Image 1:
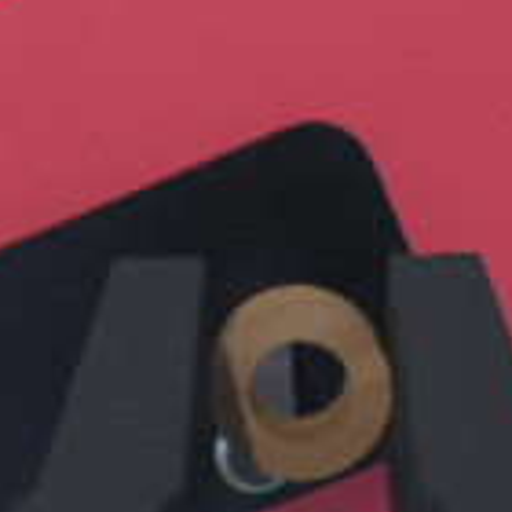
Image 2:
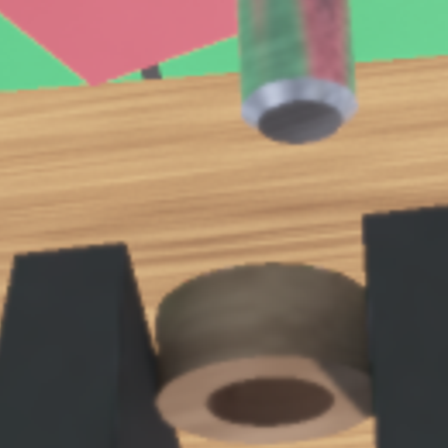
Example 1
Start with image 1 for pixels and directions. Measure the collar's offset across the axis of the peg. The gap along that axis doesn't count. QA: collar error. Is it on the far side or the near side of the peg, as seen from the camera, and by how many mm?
Near side, 10.1 mm
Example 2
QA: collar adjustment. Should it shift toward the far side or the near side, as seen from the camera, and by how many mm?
Far side, 10.1 mm
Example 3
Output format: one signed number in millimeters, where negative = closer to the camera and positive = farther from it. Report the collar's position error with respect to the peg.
-10.1
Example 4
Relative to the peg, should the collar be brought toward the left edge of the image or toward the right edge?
It should be brought toward the left edge.
